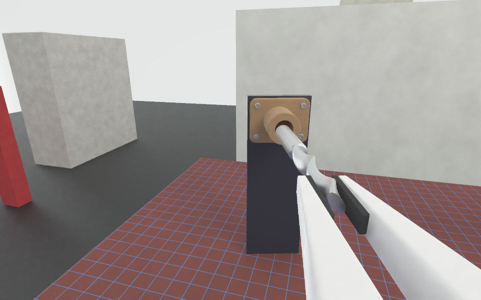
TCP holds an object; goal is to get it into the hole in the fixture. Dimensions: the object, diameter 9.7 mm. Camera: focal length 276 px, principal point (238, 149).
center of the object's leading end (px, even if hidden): (282, 131)
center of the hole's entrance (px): (284, 129)
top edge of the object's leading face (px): (282, 126)
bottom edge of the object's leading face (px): (282, 137)
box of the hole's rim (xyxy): [275, 120, 293, 138]
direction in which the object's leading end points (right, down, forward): [-0.05, -0.33, 0.94]
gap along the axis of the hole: 11 mm
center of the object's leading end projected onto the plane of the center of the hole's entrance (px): (279, 127)
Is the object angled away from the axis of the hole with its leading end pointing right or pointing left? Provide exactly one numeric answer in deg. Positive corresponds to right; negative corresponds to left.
-1
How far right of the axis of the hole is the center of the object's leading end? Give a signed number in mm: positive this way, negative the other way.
-3
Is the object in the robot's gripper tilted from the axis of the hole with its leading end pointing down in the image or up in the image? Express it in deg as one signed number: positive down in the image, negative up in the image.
0
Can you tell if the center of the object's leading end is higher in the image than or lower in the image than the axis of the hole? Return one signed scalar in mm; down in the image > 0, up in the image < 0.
-1
